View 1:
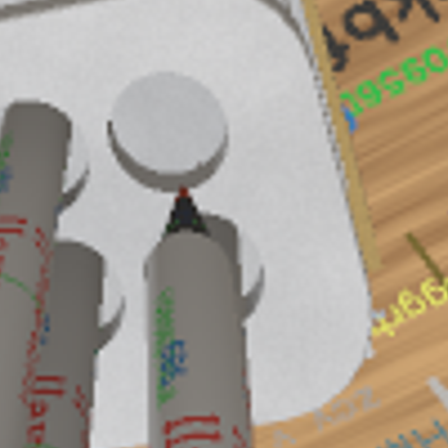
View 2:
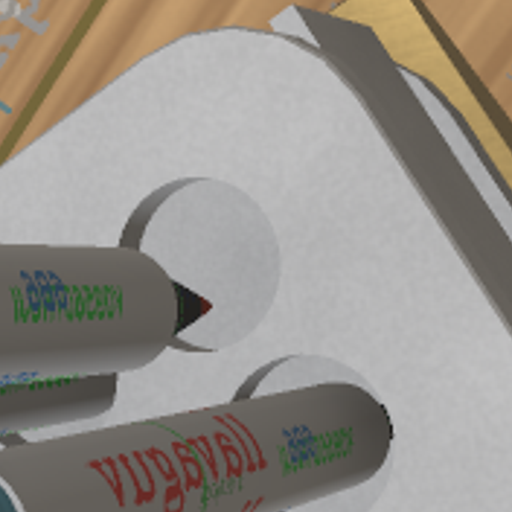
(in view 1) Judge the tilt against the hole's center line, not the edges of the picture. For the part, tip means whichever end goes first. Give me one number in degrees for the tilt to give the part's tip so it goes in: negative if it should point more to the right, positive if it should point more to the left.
-2°
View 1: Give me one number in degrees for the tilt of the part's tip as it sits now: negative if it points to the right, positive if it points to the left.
+2°
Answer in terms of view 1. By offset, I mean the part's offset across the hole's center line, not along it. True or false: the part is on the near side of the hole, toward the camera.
False
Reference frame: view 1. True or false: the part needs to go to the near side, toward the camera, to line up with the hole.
True
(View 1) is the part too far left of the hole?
no
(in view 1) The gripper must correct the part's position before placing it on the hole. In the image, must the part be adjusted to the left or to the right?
To the left
